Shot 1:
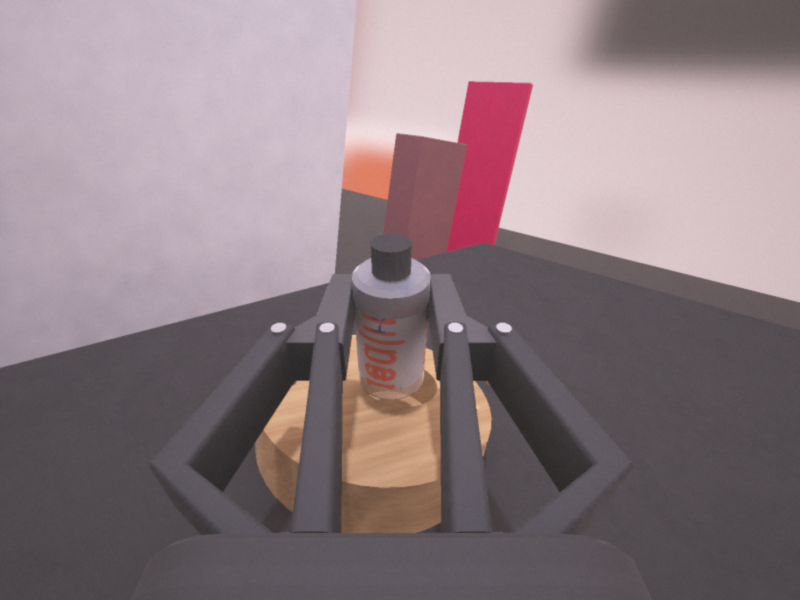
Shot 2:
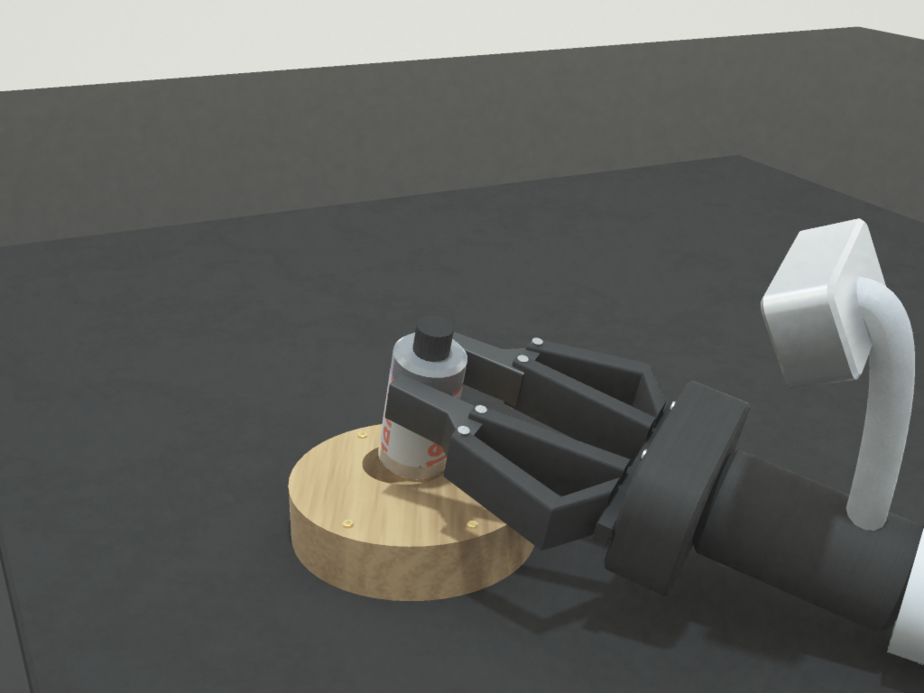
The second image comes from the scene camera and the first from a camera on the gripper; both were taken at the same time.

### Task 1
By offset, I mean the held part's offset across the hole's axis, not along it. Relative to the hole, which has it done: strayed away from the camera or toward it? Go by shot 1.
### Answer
toward
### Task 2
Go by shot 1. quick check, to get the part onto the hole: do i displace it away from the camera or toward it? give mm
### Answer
away from the camera, 6.1 mm
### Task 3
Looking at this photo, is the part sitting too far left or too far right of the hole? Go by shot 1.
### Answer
It's sitting too far left.
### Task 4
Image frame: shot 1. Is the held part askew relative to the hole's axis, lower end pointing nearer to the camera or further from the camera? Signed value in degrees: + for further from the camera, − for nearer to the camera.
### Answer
14
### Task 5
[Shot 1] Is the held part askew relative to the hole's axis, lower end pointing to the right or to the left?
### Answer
right
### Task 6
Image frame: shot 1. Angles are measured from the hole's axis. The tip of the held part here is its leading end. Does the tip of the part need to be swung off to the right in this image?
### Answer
No.
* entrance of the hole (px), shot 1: (398, 381)
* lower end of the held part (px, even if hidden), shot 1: (391, 377)
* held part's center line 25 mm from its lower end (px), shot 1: (391, 336)
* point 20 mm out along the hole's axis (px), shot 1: (404, 345)
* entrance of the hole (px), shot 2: (406, 462)
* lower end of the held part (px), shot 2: (412, 458)
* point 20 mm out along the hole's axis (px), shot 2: (405, 421)
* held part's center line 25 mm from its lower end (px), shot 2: (420, 413)
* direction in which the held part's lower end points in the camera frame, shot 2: [-0.15, 0.80, 0.58]
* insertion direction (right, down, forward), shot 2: [-0.01, 0.92, 0.40]
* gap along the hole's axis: 5.4 mm
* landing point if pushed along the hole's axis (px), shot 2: (412, 469)
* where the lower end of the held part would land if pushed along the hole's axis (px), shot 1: (389, 387)
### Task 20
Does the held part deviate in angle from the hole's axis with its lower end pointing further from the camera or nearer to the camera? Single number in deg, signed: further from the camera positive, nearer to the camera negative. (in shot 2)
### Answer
13
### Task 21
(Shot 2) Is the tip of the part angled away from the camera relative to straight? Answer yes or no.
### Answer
yes
